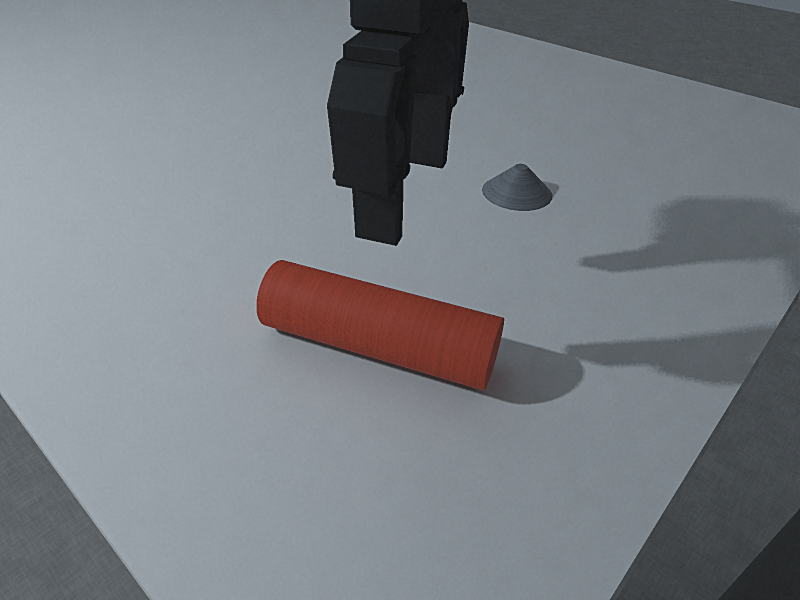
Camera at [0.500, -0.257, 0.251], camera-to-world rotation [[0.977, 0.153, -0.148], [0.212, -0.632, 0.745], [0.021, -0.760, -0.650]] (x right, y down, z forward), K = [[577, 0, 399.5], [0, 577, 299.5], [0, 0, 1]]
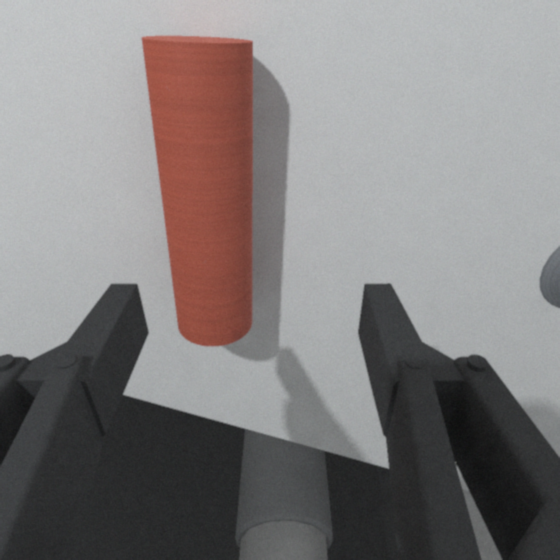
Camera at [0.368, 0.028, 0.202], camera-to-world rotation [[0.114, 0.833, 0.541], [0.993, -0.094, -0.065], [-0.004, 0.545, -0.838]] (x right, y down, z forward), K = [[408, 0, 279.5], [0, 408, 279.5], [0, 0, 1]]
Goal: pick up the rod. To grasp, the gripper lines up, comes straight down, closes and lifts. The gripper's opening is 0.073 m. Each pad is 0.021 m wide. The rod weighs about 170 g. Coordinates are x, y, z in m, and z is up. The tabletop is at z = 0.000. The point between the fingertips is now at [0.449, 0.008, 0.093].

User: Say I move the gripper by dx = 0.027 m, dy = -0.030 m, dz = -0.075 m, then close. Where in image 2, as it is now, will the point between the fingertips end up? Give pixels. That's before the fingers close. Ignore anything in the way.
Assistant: [213, 268]

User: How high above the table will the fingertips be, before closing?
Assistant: 0.017 m

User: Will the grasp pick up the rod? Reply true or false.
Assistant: true

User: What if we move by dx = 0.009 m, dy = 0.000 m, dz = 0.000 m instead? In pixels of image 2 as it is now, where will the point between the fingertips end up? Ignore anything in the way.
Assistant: [256, 331]

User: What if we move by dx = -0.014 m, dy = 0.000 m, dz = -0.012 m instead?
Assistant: [248, 256]

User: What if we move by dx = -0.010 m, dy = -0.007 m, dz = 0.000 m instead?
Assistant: [225, 285]

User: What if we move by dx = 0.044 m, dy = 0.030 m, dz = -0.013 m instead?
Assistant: [340, 368]

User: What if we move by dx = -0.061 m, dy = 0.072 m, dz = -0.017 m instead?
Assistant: [479, 76]

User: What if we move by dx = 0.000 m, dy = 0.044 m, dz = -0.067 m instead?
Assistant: [355, 214]

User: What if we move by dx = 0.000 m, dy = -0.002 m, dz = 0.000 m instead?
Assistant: [245, 310]

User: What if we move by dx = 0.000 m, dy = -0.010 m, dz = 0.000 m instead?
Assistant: [223, 312]
